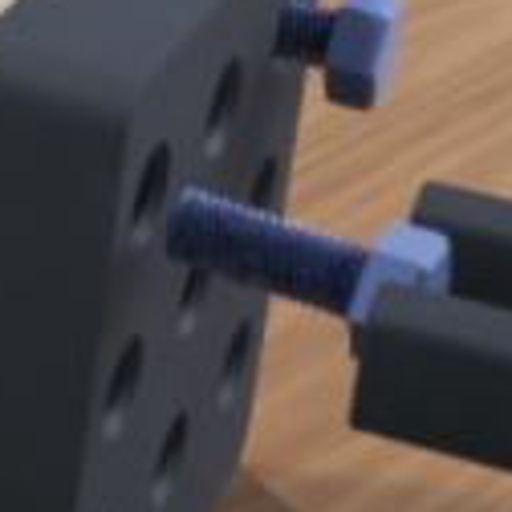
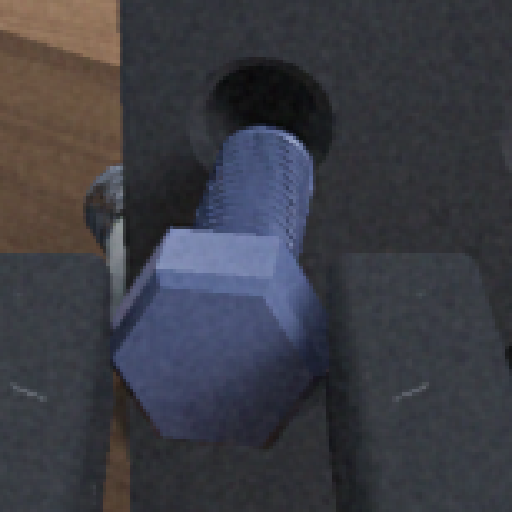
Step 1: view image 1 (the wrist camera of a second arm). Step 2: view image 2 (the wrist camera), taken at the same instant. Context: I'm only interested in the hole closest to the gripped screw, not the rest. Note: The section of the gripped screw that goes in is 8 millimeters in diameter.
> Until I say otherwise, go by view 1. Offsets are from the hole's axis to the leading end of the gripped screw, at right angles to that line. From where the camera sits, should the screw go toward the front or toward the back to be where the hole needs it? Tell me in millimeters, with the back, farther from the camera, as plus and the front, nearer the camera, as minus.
-1.5 mm
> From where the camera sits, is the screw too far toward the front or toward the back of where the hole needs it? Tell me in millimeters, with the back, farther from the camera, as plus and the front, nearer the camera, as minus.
+1.5 mm
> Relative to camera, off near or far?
Far
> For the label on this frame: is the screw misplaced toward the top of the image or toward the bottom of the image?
Bottom
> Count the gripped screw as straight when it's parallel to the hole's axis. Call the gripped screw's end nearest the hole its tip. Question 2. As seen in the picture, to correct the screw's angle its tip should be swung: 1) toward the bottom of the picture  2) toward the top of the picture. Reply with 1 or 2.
1
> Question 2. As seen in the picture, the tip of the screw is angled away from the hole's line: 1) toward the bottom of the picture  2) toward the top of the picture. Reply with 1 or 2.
2
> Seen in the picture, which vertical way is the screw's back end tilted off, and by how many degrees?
Down, 2°
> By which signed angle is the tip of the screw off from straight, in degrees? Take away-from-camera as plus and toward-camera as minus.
+4°
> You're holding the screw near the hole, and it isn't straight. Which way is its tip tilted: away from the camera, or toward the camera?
away
